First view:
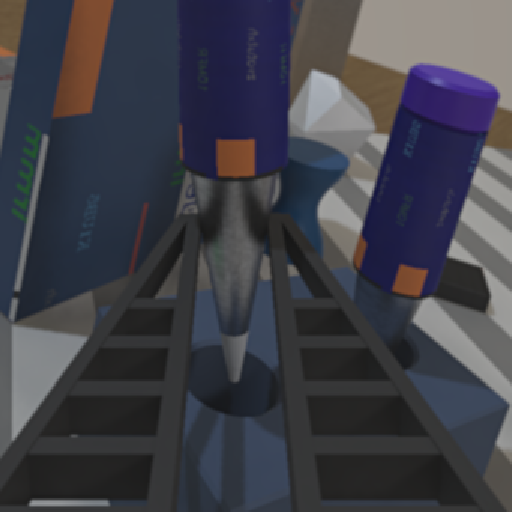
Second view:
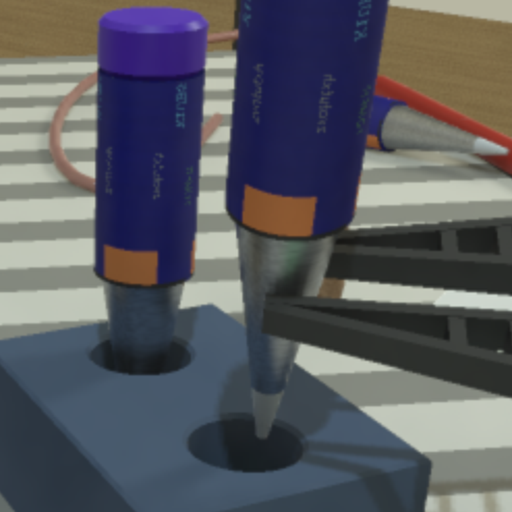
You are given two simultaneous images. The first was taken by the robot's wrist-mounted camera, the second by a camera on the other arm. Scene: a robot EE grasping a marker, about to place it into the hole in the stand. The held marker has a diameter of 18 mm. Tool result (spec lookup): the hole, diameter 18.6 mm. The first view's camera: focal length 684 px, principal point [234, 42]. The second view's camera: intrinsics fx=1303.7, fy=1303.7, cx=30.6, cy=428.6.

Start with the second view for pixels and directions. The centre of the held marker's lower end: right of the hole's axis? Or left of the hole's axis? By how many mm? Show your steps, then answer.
Leading end at [262, 435], hole at [245, 441]
Gap along the axis ≈ 1.3 mm
Pushed straight in, it lands at [261, 442]
Its miss has a component of 16.3 px right
Scale that way ≈ 6.29 px/mm
Offset = 16.3 / 6.29 = 2.6 mm
Final answer: Right, 2.6 mm

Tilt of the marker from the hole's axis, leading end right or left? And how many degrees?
Left, 1°

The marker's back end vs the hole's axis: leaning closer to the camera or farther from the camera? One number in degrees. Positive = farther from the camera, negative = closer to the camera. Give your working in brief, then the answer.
If it were straight, the marker would be seen about 62° from end-on
It's seen about 49° from end-on
Its back end leans 62 - 49 = 13° closer to the camera, so its leading end points farther from the camera
Final answer: -13
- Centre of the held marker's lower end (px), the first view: [234, 378]
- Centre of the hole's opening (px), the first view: [231, 375]
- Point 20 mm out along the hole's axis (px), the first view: [257, 279]
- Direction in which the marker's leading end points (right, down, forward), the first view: [0.00, 0.97, 0.23]
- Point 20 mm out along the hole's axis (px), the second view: [254, 327]
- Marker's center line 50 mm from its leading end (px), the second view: [295, 159]
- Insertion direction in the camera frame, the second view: [0.01, 0.88, 0.47]
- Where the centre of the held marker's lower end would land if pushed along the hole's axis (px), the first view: [232, 384]
